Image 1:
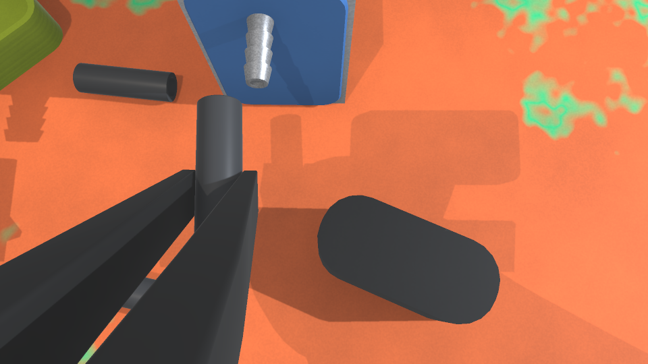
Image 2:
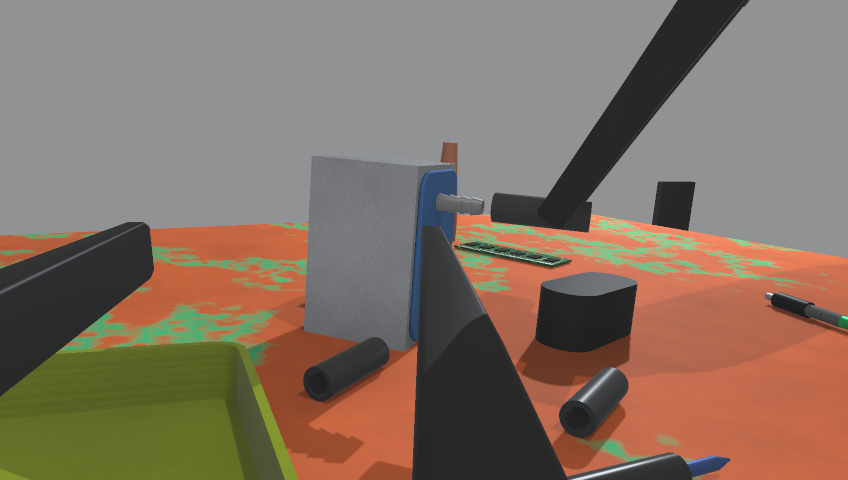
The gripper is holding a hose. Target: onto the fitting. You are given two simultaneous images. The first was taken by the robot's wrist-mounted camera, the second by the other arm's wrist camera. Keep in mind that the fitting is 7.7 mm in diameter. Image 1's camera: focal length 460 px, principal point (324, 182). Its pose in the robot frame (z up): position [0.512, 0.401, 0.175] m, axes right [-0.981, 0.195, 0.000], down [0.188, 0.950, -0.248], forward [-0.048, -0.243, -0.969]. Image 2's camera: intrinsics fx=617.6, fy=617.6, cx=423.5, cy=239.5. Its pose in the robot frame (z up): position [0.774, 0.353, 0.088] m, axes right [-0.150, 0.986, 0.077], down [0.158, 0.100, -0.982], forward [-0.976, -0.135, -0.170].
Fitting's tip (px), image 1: (257, 83)
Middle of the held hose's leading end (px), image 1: (219, 103)
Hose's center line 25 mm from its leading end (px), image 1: (219, 195)
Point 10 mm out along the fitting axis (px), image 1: (255, 117)
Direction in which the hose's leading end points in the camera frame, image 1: [-0.05, -0.97, 0.25]
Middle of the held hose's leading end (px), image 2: (493, 207)
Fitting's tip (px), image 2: (482, 207)
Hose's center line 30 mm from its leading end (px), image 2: (570, 215)
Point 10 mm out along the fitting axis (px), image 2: (506, 210)
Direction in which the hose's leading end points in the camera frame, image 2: [-0.95, -0.12, 0.28]
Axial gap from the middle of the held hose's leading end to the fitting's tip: 6.9 mm
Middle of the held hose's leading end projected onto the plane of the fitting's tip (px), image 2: (476, 205)
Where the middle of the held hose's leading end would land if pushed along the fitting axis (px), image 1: (221, 80)
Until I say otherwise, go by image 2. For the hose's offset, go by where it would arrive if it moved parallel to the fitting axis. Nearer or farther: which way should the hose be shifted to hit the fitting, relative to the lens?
Farther
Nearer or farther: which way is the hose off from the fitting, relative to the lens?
Nearer
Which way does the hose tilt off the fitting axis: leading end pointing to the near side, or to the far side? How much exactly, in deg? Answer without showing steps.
Near side, 4 deg
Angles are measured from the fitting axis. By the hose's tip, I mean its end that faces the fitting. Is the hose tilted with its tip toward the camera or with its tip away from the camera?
It's tilted 4° with its tip toward the camera.
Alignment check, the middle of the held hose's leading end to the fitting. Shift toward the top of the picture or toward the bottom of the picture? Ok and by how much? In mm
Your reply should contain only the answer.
Down, 0.6 mm
